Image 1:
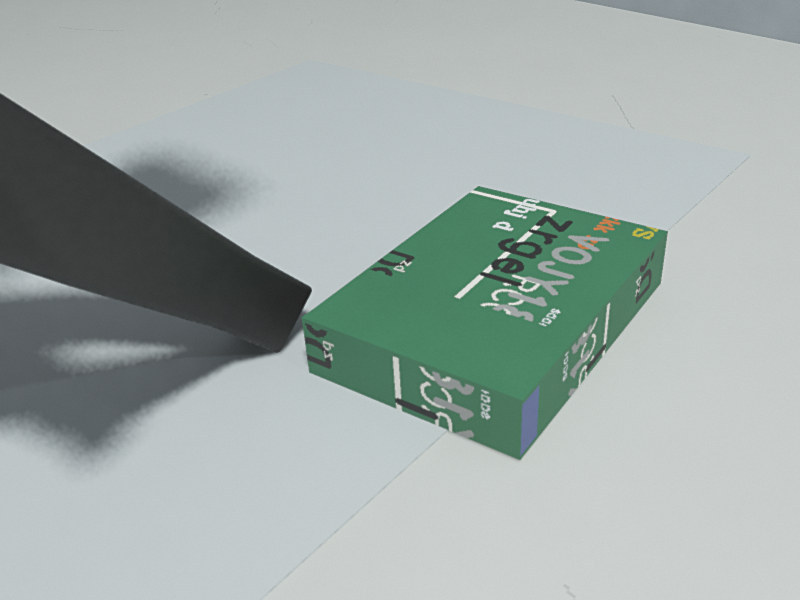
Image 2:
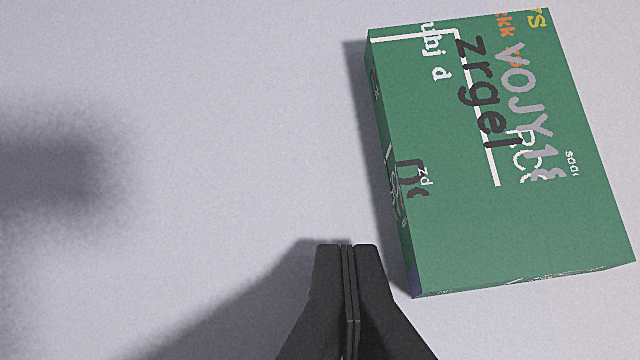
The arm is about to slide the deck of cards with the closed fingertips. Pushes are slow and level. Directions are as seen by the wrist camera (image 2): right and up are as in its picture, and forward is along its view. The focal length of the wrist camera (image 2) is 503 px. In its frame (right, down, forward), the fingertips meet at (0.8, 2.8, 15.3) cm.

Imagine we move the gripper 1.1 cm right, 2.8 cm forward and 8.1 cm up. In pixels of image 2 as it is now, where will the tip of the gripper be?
(372, 32)

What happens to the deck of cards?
It slides, and turns clockwise by about 10° (seen from above).
